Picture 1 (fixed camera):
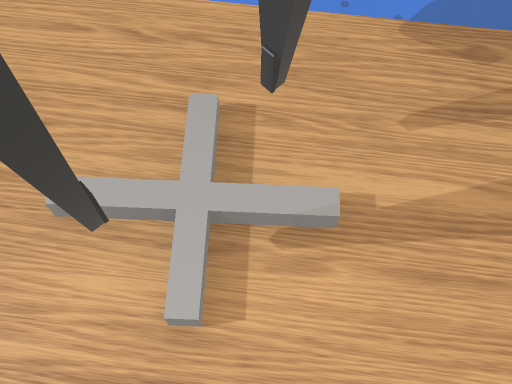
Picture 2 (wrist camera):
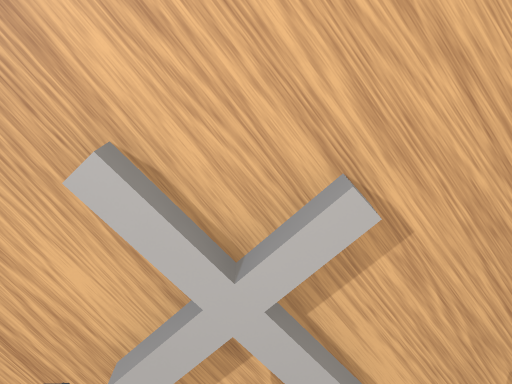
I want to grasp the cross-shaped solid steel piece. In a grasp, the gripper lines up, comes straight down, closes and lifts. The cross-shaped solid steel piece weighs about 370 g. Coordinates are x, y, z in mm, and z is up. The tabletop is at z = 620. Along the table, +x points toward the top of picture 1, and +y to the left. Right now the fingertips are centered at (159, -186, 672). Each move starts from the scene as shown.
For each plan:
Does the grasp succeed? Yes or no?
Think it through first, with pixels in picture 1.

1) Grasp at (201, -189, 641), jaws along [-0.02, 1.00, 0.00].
Open fingertips: (121, 105) and (294, 104)
Their height above the table: 21 mm
Way in: clear.
Between the pads: nothing. They close 6 mm short of it.
Answer: No

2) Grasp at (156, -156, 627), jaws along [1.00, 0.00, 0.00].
Open fingertips: (141, 125) and (125, 288)
Their height above the table: 7 mm
Way in: clear.
The fingers overlap it by 8 mm from their tips.
Width at the pads: 13 mm
Once gripped, the pads press on it head-on.
Weight: about 370 g
Center of mass: (195, 202), 28 mm horizontally from the middle of where it's gripped
The pads can hold that.
Answer: Yes
